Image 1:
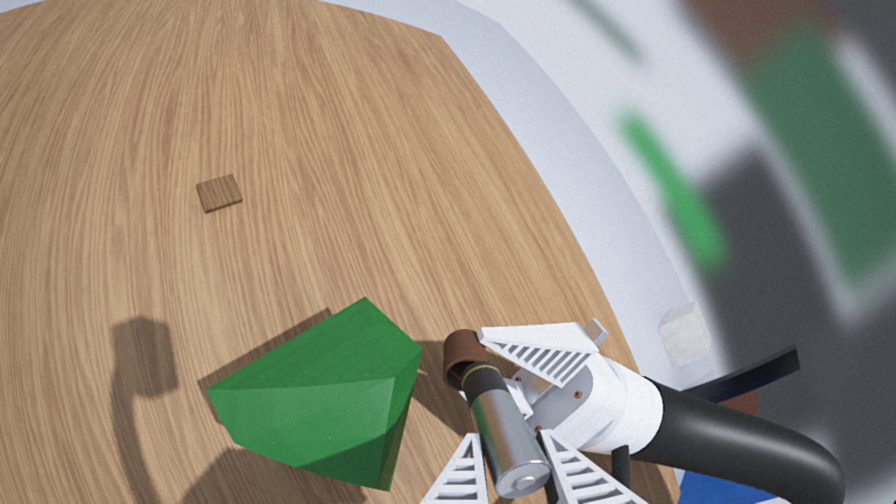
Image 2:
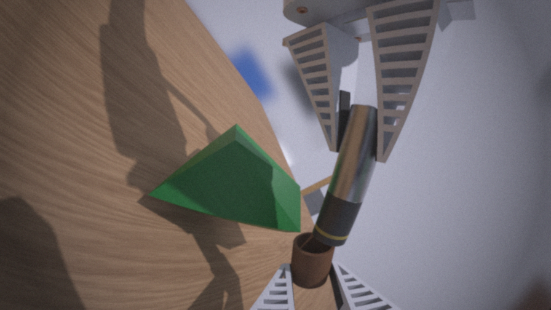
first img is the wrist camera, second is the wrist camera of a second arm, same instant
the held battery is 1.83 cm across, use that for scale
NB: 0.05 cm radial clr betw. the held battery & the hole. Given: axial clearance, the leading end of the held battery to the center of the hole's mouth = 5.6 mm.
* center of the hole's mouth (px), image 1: (466, 375)
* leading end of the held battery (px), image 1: (480, 377)
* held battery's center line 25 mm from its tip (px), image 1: (493, 408)
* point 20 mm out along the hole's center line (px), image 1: (468, 404)
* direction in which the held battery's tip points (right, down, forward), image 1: [-0.12, -0.15, 0.98]
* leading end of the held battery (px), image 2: (328, 236)
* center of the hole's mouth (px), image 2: (314, 242)
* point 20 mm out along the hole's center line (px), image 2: (319, 209)
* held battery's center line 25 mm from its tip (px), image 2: (346, 192)
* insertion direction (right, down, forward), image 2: [-0.04, 0.98, 0.17]
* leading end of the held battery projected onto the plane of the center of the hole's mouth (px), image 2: (327, 245)
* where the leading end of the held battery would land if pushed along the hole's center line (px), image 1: (479, 369)
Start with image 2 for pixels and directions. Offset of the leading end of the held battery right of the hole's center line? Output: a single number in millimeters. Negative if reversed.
6.9
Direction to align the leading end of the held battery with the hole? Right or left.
left
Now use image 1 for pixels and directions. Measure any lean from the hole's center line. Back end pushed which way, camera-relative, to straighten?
Away from the camera.
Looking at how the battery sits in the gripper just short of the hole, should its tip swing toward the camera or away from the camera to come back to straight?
Its tip should swing 8° toward the camera.
